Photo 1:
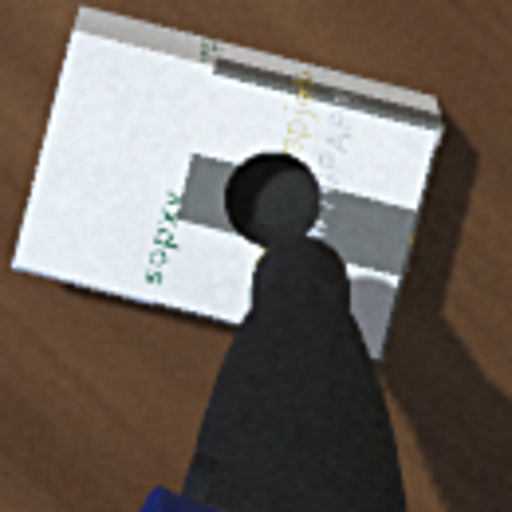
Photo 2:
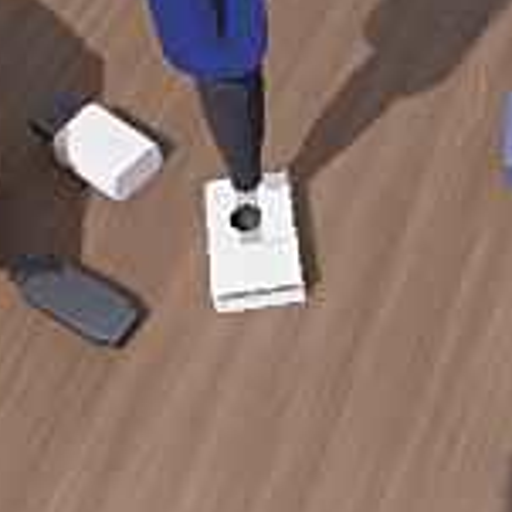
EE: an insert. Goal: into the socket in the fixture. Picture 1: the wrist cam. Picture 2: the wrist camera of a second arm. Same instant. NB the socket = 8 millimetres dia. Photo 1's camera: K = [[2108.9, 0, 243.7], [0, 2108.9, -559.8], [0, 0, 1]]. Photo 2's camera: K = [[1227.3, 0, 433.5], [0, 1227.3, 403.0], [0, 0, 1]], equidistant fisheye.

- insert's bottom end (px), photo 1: [300, 282]
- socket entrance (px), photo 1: [272, 199]
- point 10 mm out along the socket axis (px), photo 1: [274, 245]
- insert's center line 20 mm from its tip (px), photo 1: [297, 406]
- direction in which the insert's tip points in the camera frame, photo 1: [0.04, -0.02, 1.00]
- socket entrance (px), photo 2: [245, 217]
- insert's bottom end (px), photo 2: [246, 179]
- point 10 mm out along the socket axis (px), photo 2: [239, 192]
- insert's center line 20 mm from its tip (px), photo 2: [237, 126]
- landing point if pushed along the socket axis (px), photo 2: [252, 207]
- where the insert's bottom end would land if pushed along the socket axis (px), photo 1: [297, 229]

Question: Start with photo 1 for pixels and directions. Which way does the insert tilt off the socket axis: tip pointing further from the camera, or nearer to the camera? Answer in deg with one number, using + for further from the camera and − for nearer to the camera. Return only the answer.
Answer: -1.3

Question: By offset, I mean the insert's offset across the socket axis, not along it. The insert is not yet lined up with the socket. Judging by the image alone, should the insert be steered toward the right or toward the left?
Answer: Toward the left

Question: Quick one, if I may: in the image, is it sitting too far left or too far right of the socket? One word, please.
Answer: right

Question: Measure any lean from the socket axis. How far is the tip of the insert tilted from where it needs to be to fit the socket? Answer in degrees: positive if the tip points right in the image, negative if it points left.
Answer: +2.1°

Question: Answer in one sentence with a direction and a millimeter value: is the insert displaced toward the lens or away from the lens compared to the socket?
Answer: It is displaced 2.5 mm away from the lens.

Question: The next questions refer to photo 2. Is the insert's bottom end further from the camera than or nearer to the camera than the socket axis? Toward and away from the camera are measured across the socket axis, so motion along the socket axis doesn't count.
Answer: further

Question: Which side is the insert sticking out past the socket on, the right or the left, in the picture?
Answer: right

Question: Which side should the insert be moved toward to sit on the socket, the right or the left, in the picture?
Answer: left
